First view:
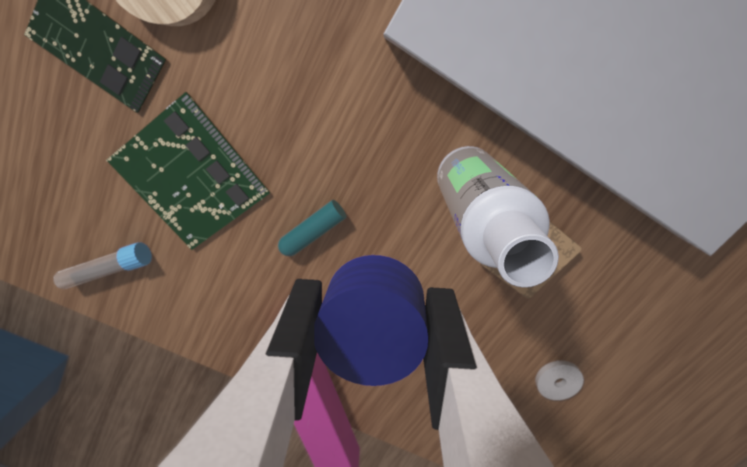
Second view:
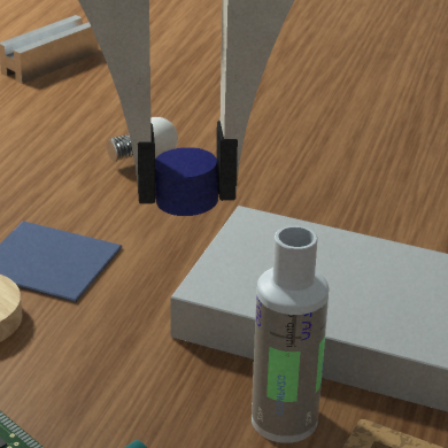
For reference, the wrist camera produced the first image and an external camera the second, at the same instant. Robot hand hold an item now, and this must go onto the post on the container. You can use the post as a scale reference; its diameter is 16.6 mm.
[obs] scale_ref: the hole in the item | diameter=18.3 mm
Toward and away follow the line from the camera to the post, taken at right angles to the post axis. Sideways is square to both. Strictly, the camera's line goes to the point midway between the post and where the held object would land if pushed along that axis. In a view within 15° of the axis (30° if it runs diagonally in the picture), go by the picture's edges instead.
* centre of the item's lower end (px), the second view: [187, 200]
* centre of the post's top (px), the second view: [296, 236]
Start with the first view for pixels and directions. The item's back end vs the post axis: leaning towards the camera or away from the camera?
towards
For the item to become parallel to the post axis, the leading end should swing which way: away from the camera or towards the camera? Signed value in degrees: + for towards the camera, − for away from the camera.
+3.3
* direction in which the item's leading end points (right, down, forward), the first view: [0.07, -0.34, 0.94]
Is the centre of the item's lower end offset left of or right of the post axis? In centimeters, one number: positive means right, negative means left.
-4.0
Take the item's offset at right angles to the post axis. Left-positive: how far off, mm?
40 mm
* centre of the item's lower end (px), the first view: [375, 299]
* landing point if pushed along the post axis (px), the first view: [377, 260]
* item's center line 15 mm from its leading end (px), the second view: [185, 164]
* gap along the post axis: 2.0 cm
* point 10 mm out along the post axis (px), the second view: [297, 215]
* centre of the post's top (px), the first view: [528, 261]
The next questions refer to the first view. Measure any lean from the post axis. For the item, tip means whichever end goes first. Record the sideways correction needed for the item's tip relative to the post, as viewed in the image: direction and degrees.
Left, 1.5°
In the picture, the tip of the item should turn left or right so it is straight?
left
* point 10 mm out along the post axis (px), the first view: [541, 279]
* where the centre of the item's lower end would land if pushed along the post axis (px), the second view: [187, 245]
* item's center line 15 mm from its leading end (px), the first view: [370, 336]
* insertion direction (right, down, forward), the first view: [0.03, -0.39, 0.92]
